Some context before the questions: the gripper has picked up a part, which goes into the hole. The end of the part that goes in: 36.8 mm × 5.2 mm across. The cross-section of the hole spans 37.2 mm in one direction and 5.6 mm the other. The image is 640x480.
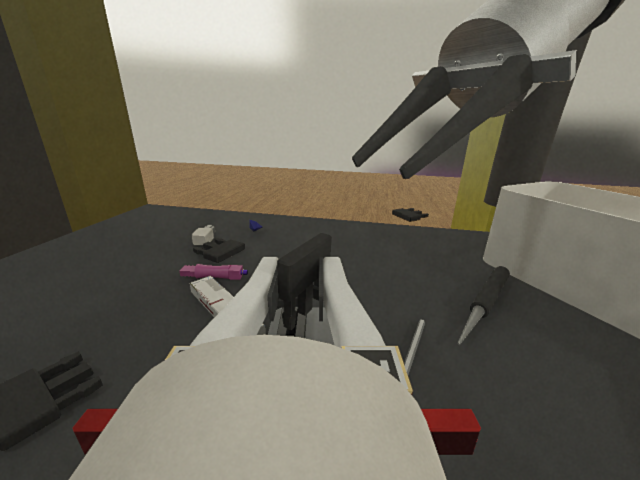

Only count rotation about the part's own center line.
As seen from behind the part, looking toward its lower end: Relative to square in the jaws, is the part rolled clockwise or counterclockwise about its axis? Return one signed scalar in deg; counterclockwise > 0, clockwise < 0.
-30
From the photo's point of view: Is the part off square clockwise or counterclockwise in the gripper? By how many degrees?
30° clockwise
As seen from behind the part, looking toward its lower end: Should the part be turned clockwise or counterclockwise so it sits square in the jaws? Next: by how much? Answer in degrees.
30° counterclockwise
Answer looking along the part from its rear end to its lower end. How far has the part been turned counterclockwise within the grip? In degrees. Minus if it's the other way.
-30
